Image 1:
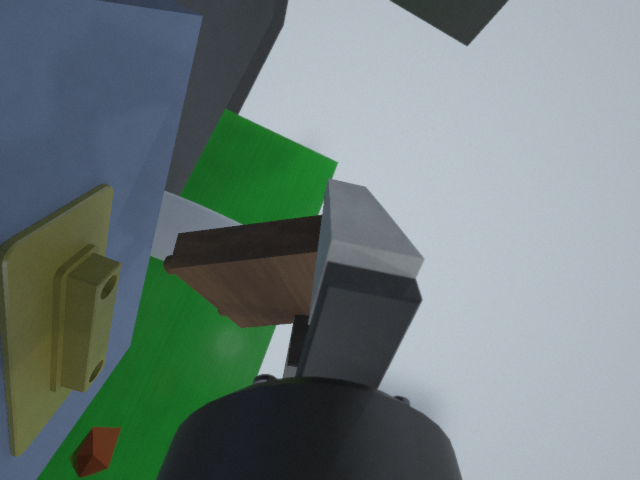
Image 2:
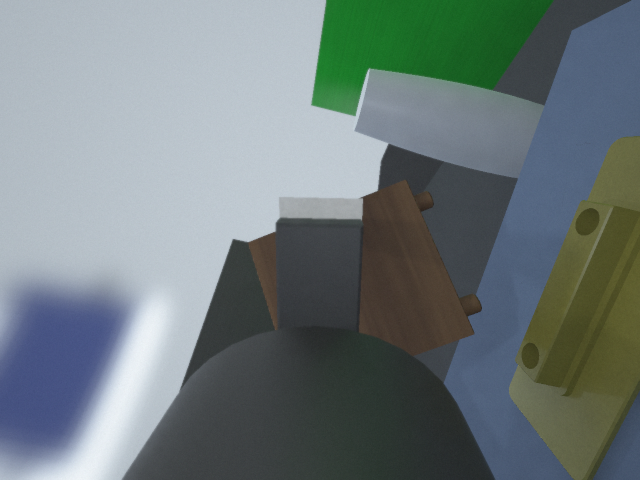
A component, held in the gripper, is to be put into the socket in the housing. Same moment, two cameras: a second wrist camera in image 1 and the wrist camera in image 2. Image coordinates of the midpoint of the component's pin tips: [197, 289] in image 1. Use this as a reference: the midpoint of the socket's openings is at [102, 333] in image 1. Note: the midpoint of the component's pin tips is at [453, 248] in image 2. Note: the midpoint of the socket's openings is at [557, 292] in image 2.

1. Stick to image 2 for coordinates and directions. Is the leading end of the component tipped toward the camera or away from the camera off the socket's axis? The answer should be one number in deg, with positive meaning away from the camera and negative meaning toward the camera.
-7.7
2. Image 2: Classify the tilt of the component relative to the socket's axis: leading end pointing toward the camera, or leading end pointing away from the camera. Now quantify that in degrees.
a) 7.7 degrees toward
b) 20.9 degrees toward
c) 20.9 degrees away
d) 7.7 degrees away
a
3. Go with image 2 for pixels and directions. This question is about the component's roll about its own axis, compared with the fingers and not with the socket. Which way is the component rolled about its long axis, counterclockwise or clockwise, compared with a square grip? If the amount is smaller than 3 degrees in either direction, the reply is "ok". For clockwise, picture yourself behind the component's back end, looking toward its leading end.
counterclockwise
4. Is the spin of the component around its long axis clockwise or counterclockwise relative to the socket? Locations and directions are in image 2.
counterclockwise
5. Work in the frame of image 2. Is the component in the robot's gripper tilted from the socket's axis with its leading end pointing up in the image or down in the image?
up
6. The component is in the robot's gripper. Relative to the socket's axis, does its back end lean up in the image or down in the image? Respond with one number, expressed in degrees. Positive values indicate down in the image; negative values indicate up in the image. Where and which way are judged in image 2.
34.0
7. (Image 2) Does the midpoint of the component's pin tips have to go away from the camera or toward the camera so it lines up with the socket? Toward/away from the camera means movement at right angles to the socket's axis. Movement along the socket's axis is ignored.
toward
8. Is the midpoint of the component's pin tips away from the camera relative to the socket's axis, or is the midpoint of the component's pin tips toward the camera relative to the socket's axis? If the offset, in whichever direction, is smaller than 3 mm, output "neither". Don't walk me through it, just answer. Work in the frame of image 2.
away
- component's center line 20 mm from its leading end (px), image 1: [246, 284]
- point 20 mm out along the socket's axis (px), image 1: [167, 354]
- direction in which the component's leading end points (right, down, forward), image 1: [-0.98, 0.12, 0.13]
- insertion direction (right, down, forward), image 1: [-0.90, -0.38, -0.18]
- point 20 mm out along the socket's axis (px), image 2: [488, 276]
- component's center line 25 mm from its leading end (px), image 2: [388, 273]
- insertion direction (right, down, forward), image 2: [0.97, 0.22, 0.07]
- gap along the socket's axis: 18 mm
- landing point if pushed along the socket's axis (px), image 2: [500, 259]
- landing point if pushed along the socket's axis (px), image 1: [151, 272]
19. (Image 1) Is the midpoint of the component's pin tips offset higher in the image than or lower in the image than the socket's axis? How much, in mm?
23 mm higher
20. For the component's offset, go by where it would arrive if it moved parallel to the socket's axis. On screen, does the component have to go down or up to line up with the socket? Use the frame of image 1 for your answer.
Down
